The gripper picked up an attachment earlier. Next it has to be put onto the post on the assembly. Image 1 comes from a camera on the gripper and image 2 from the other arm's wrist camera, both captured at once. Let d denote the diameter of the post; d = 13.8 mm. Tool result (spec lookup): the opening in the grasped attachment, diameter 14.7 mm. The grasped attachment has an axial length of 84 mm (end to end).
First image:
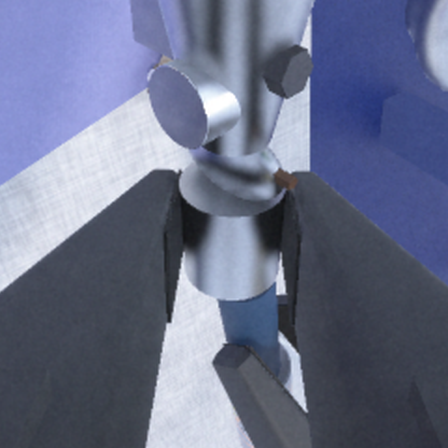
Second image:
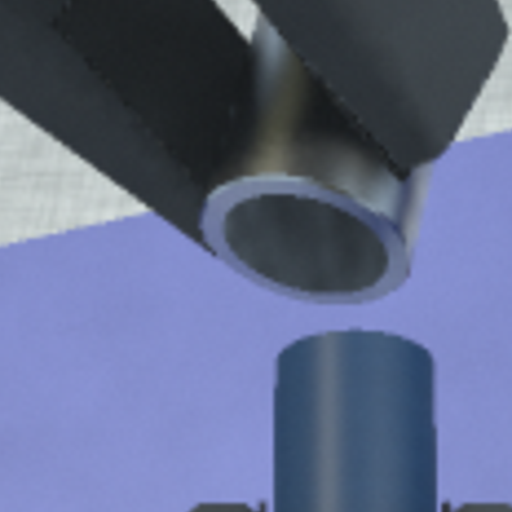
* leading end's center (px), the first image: [231, 265]
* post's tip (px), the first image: [243, 274]
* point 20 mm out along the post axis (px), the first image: [235, 218]
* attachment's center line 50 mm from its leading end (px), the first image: [235, 19]
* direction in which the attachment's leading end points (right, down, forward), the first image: [-0.01, 0.73, 0.68]
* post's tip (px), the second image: [355, 366]
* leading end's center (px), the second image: [305, 246]
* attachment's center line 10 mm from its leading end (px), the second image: [329, 151]
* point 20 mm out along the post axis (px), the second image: [355, 161]
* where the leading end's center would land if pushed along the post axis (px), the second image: [304, 357]
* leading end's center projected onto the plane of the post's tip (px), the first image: [236, 292]
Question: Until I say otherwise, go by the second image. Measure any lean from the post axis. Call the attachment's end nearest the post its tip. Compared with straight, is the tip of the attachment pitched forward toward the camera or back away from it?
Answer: The tip is pitched forward toward the camera.
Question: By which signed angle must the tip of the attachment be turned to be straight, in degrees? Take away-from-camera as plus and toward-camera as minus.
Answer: +2.9°
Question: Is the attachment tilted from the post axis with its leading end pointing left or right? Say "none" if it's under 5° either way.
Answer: left
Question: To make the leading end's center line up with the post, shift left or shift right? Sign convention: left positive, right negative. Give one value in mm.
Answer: -4.3
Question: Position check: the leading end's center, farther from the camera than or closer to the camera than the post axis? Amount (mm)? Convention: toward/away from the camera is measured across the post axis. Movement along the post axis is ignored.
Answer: closer, 1.7 mm
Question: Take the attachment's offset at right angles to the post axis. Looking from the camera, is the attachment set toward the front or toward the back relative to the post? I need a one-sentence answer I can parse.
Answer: It is set toward the front.
